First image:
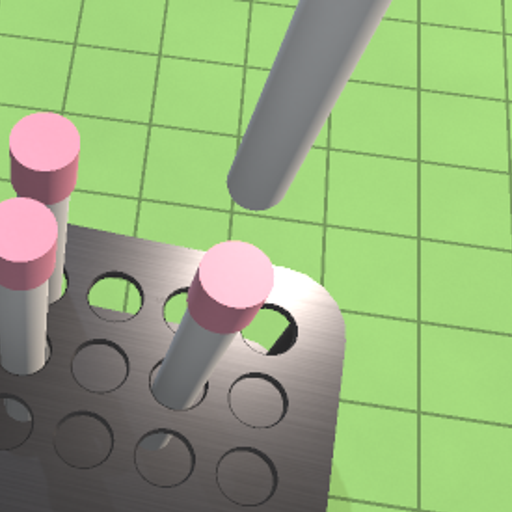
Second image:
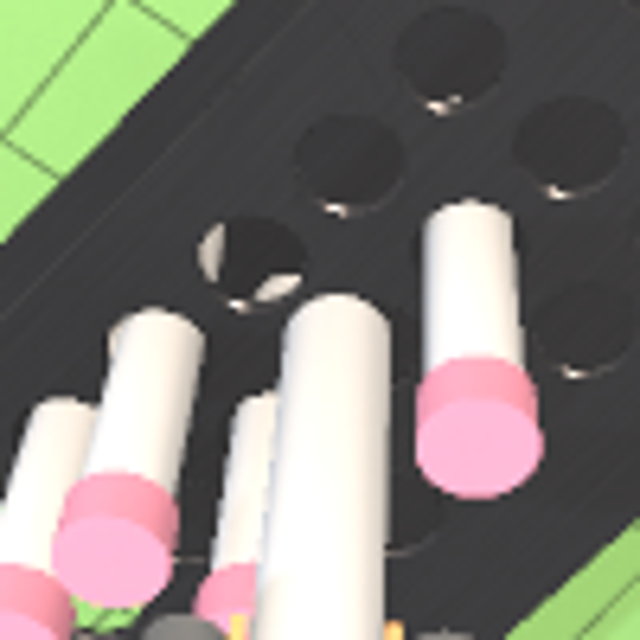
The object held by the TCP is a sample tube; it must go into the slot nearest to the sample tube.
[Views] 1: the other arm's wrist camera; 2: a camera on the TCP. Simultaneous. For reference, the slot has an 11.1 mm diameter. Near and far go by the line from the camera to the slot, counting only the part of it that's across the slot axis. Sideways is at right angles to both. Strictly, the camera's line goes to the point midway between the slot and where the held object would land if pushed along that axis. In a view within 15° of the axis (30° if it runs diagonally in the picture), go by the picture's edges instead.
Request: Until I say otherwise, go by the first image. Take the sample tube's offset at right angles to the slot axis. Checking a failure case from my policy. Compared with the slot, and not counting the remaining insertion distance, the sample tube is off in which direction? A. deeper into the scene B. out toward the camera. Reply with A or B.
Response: A
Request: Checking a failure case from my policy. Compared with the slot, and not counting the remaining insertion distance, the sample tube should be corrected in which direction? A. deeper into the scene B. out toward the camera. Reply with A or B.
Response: B
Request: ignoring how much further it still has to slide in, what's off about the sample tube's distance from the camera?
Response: it's too far
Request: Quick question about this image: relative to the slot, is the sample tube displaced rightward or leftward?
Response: It's displaced rightward.
